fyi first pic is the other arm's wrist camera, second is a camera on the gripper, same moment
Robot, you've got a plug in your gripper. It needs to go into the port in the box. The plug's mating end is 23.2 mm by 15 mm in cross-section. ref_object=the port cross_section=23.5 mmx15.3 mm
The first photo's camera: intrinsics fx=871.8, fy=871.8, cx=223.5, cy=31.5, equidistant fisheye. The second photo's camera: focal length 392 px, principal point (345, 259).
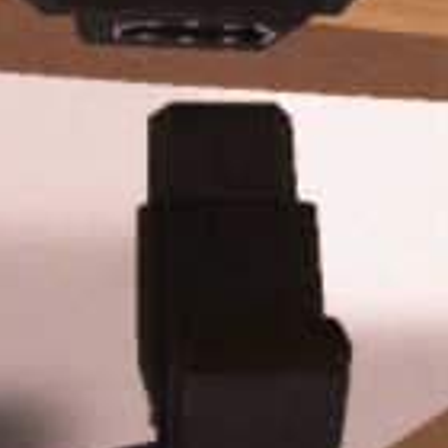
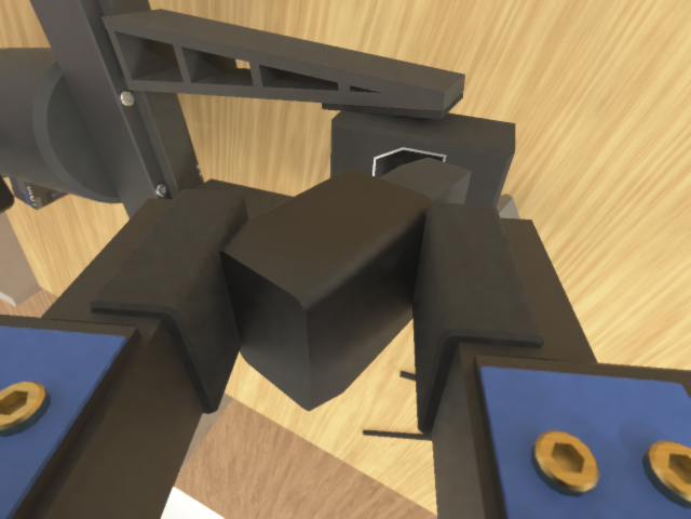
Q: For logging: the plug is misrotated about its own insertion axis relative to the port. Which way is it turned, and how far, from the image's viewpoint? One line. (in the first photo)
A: counterclockwise 2 degrees
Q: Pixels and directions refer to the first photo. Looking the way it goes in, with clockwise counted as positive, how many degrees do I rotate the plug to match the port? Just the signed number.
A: +2
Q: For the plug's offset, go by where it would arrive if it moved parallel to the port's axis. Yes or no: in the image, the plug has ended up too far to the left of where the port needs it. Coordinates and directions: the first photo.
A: No
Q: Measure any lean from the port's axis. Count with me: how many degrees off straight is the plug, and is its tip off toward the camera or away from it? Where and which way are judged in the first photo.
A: 20 degrees, away from the camera.
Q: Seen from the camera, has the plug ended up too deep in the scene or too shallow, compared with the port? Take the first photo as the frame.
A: Too deep
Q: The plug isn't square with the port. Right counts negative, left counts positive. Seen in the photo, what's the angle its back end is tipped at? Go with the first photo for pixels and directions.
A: -3°
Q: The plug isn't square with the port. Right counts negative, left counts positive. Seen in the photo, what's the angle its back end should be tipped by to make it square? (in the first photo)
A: 3°
